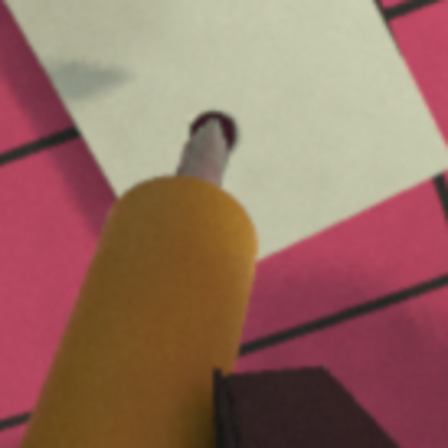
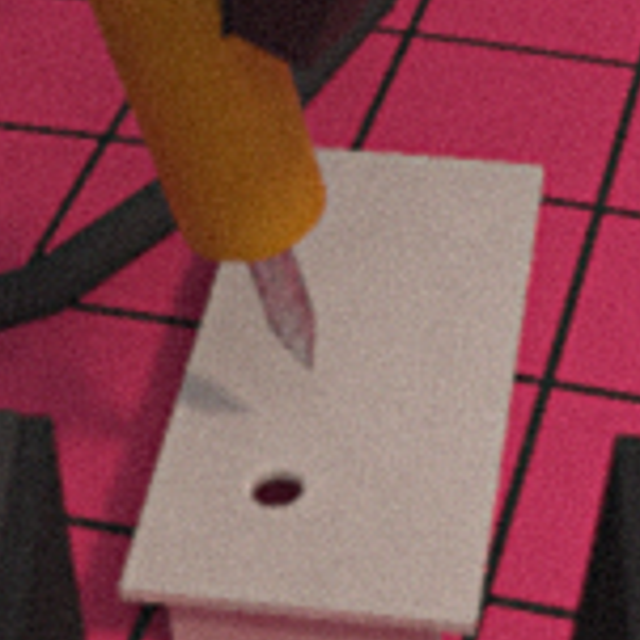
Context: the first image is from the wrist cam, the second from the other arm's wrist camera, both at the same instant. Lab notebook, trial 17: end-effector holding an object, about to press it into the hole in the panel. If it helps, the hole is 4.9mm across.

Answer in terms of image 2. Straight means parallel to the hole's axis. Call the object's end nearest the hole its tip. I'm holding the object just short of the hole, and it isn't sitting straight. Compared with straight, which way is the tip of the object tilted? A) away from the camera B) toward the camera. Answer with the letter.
A

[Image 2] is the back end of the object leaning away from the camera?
no

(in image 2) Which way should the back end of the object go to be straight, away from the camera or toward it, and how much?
Away from the camera, 5 degrees.

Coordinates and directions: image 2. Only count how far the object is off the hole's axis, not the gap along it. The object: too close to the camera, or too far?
Too far

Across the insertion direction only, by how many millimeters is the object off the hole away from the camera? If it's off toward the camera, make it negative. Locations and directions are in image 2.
+3.3 mm

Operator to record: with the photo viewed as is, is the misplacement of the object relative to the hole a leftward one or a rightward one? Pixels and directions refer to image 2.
Rightward

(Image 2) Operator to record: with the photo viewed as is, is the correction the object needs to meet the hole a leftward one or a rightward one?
Leftward

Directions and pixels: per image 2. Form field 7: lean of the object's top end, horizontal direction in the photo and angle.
Left, 11°
